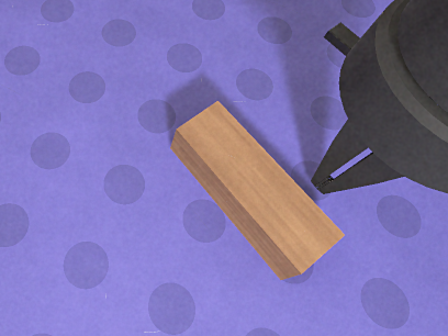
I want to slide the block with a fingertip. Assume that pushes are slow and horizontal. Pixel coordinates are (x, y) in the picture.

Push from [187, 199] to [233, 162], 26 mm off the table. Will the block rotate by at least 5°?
Yes
